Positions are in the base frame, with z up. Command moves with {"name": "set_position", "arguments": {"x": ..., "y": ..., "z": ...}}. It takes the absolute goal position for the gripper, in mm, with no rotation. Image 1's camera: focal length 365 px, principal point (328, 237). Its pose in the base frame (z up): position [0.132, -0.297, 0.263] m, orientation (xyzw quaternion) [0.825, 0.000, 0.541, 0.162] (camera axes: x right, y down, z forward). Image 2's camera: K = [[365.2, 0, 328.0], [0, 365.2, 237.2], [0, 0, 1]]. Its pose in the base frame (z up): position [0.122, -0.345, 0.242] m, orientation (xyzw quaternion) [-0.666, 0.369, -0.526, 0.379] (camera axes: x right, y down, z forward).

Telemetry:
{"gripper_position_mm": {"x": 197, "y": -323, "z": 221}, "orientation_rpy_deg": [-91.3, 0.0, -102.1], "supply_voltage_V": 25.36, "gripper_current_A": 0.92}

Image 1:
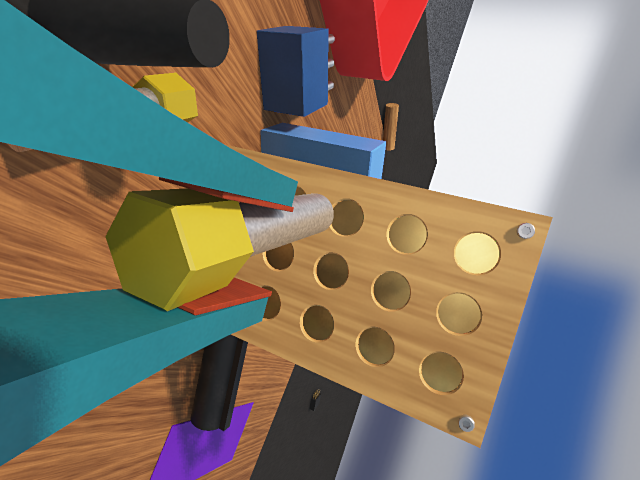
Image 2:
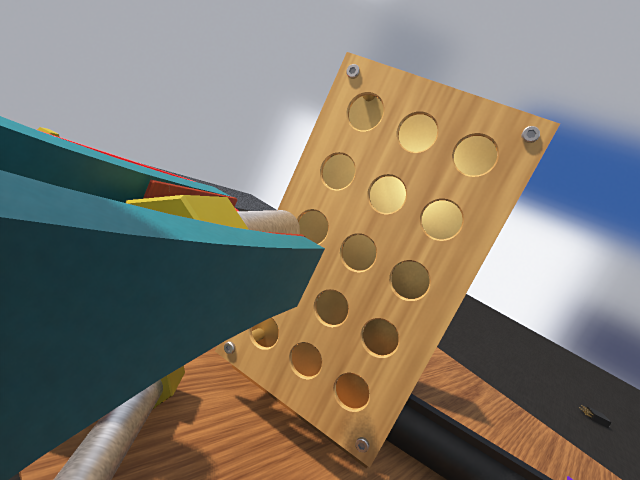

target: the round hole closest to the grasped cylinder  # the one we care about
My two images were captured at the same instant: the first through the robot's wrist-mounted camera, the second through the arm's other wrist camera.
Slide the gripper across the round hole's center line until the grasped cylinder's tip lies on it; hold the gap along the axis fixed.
{"name": "set_position", "arguments": {"x": 197, "y": -322, "z": 222}}
